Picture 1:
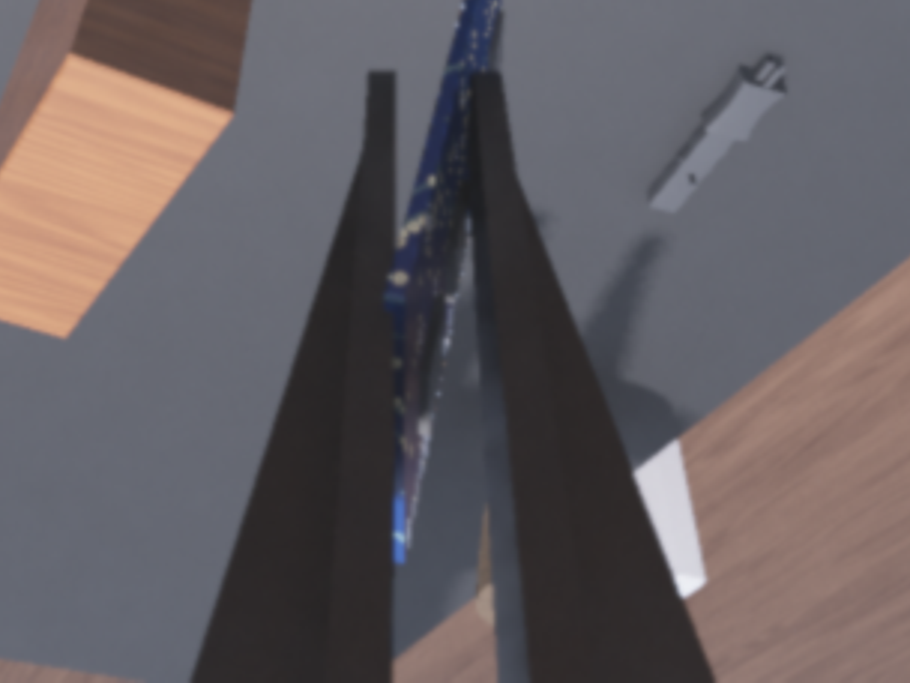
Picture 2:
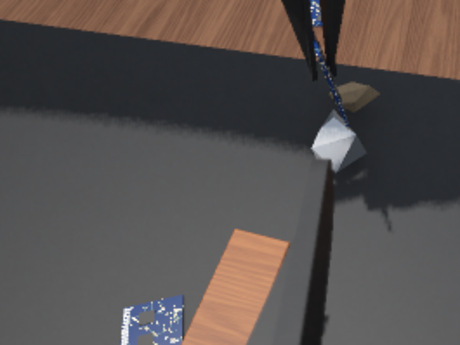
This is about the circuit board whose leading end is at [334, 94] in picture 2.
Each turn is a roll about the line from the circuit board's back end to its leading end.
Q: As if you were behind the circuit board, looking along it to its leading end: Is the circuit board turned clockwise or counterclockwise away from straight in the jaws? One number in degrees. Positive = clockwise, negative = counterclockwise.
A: 12
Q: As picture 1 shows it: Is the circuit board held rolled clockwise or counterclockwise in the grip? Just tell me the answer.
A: Clockwise
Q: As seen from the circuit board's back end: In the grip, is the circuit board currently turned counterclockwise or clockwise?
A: Clockwise
